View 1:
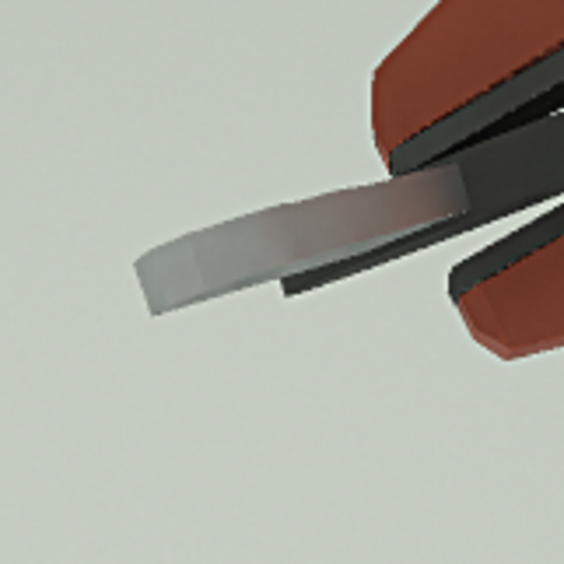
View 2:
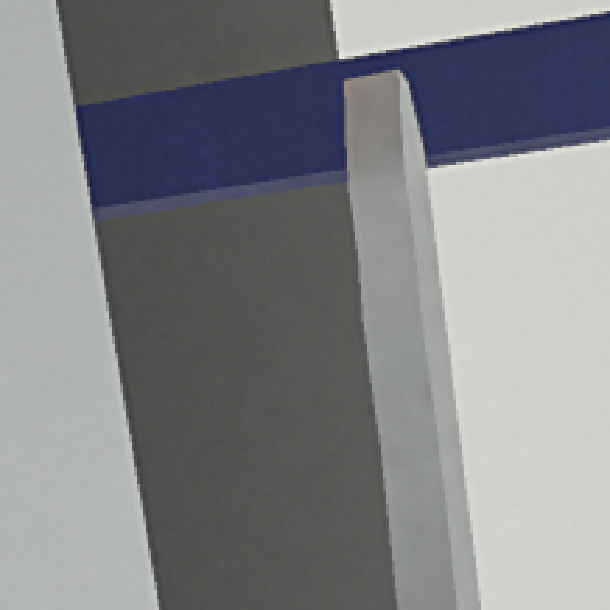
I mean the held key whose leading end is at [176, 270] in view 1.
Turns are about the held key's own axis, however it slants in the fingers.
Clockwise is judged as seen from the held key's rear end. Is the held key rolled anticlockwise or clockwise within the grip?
Anticlockwise

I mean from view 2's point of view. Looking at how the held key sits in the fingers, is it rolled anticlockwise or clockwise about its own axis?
Anticlockwise

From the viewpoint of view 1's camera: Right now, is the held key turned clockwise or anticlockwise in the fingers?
Clockwise

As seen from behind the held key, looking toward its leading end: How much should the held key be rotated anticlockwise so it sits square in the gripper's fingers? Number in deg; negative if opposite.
-10

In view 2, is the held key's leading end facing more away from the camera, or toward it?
Away

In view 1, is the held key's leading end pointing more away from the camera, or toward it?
Toward
